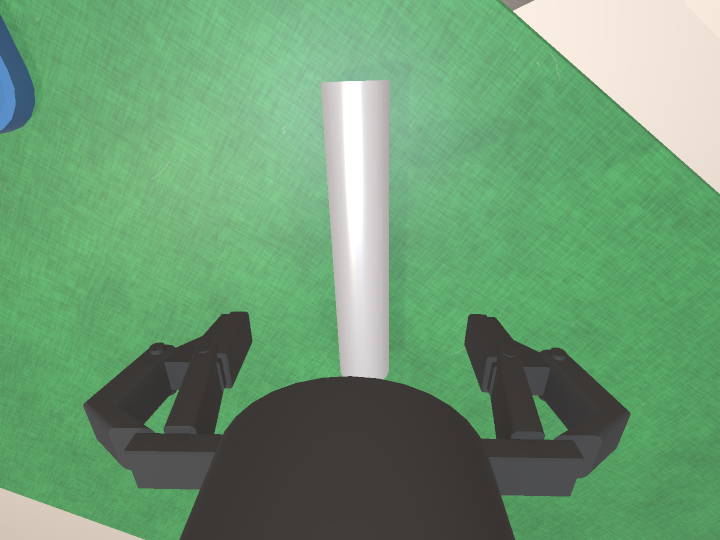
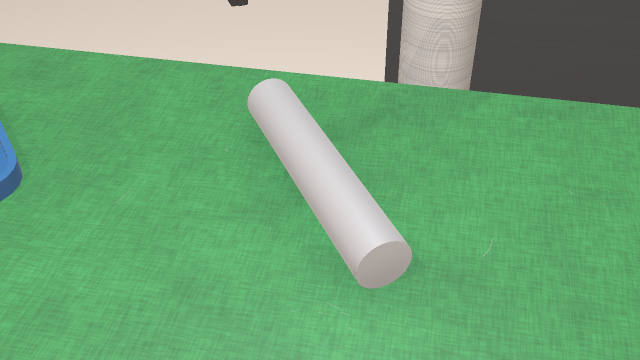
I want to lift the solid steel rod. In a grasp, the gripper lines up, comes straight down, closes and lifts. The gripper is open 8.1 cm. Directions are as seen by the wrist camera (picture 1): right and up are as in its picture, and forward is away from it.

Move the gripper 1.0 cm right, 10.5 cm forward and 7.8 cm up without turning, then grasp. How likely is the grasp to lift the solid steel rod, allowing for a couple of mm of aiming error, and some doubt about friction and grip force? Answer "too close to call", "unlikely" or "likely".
unlikely

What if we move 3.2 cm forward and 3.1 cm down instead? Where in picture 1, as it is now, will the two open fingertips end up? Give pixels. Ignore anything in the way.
[270, 383] and [446, 385]

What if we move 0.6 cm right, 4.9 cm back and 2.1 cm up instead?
[221, 273] and [544, 276]

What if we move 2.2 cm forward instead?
[265, 319] and [451, 321]

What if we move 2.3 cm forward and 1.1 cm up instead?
[265, 293] and [451, 295]
